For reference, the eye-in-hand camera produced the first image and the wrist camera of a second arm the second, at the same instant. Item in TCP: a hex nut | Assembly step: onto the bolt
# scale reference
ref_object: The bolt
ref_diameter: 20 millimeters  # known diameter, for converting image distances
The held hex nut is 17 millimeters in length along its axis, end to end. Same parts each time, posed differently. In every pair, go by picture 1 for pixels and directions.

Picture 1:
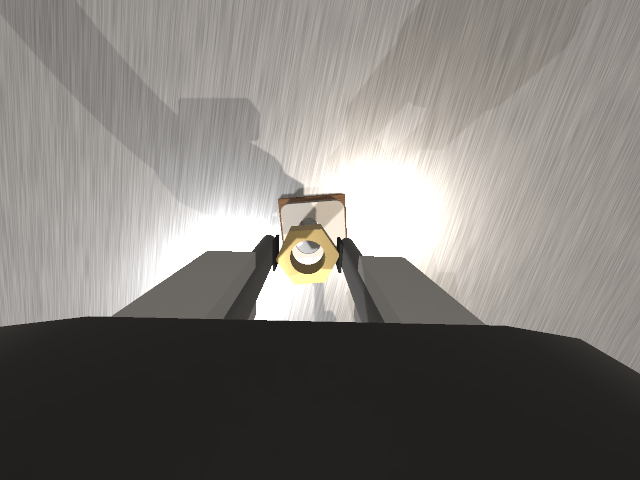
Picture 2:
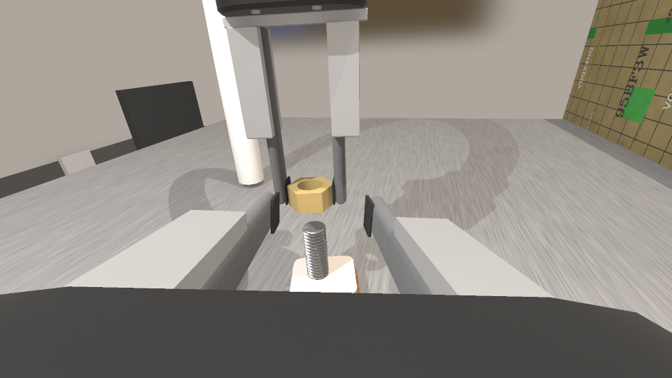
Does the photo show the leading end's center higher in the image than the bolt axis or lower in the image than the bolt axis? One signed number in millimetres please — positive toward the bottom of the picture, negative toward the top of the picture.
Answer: 0

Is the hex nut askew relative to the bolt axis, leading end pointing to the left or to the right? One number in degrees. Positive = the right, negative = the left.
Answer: 0

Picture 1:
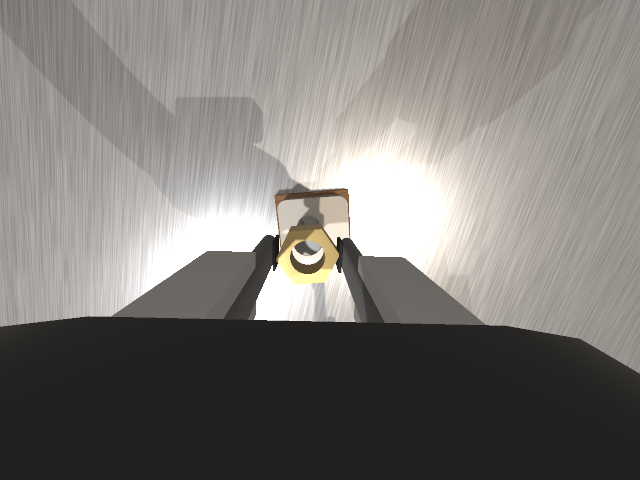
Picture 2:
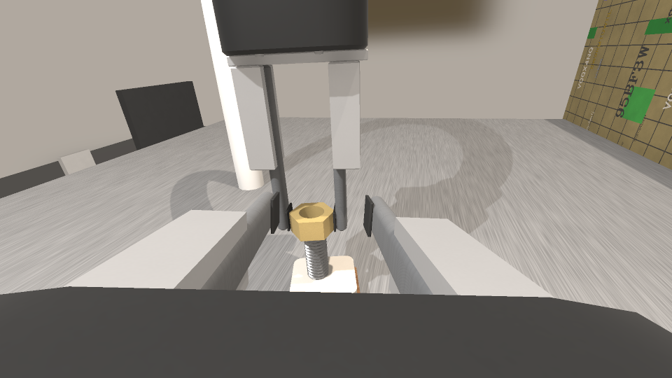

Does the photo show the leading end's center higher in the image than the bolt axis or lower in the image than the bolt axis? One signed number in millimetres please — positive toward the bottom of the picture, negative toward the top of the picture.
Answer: 5

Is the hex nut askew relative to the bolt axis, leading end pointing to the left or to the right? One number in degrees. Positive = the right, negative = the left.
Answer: 0

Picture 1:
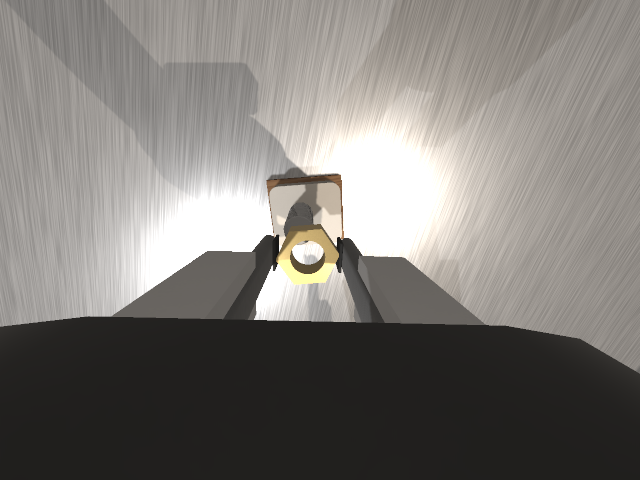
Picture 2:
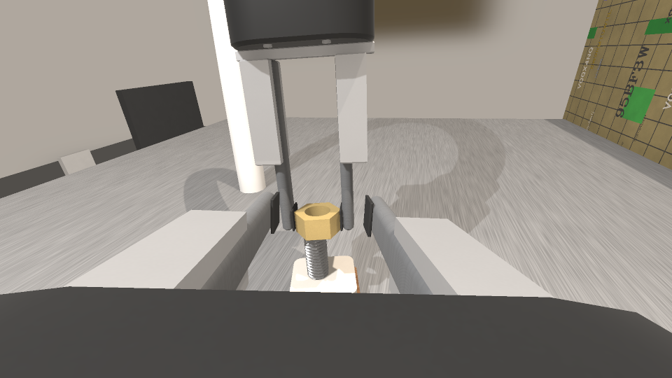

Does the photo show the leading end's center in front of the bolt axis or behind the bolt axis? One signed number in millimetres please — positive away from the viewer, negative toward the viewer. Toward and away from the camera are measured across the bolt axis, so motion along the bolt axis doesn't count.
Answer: 11

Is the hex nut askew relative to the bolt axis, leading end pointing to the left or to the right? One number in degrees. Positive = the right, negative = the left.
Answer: 1

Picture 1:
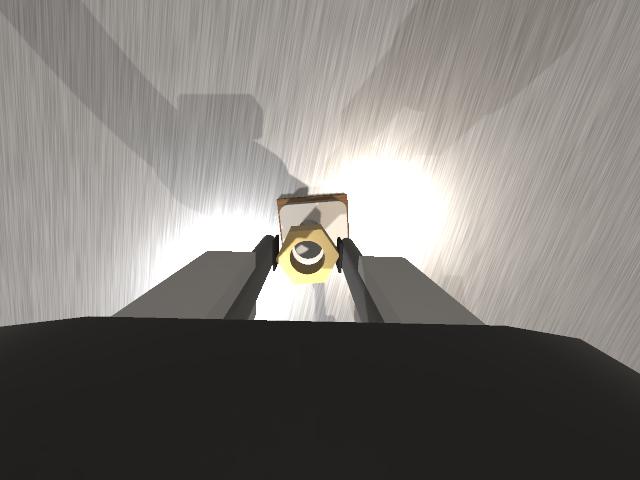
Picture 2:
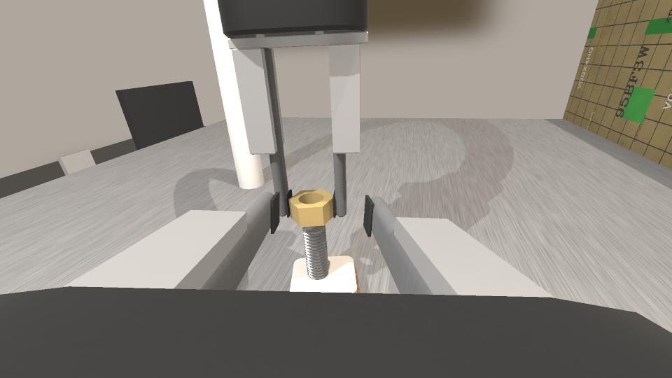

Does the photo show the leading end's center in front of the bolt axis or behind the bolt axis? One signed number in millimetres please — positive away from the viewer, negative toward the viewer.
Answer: 0

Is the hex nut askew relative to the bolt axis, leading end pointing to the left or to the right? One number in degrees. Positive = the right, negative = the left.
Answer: 1
